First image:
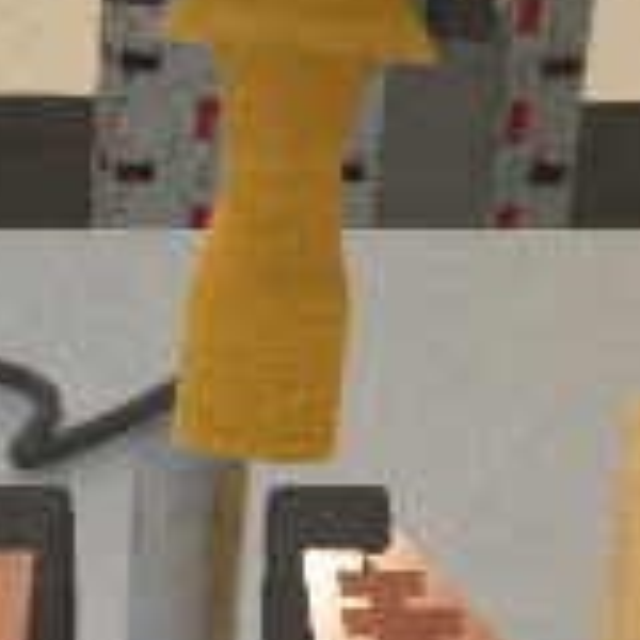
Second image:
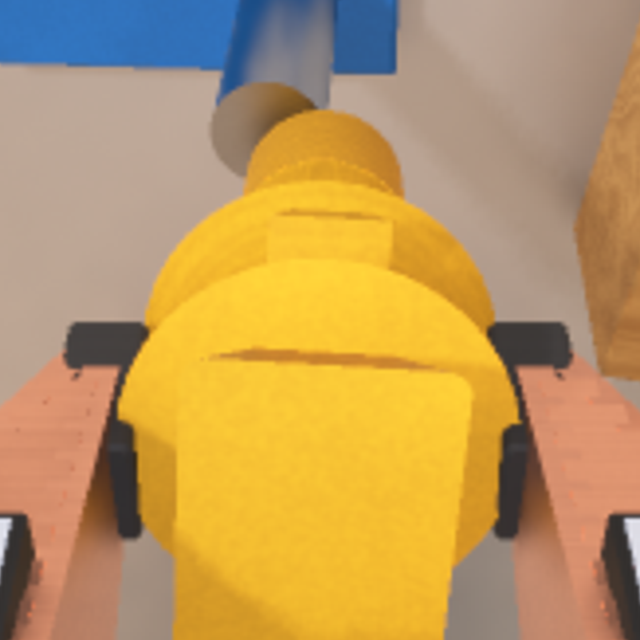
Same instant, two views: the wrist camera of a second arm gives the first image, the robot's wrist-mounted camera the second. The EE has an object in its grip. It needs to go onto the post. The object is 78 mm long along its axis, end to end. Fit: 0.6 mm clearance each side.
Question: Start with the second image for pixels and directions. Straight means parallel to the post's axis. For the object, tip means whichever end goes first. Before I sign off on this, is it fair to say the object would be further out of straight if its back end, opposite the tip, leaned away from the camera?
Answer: No
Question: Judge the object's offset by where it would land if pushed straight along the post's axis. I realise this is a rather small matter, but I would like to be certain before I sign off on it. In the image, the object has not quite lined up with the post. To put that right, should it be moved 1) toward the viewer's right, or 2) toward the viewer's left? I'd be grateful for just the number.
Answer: 2
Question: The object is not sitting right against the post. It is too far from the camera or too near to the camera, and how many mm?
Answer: Too far from the camera, by 4.6 mm.
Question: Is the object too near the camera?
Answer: No
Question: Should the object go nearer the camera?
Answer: Yes
